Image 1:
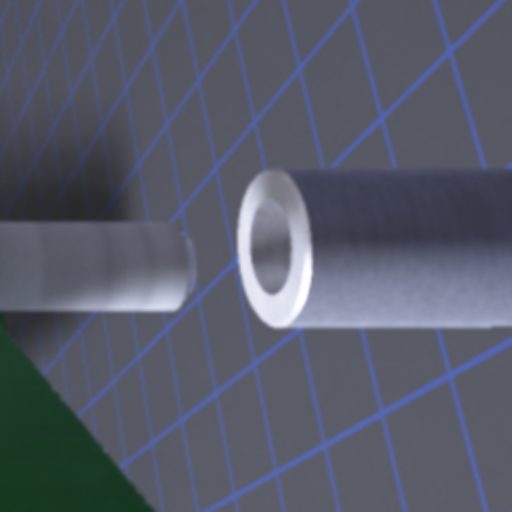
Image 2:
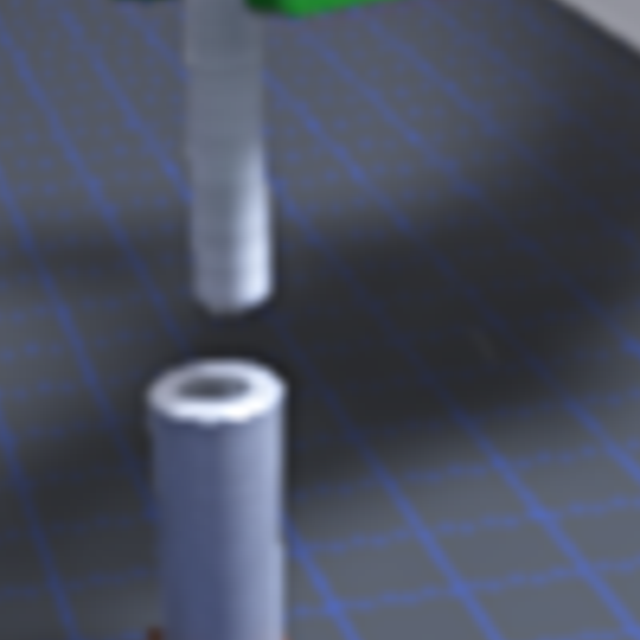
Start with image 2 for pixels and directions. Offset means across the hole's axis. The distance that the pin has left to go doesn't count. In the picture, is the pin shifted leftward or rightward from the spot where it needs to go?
It's shifted rightward.
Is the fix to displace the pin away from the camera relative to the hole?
No
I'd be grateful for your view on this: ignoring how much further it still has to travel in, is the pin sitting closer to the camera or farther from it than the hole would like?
farther
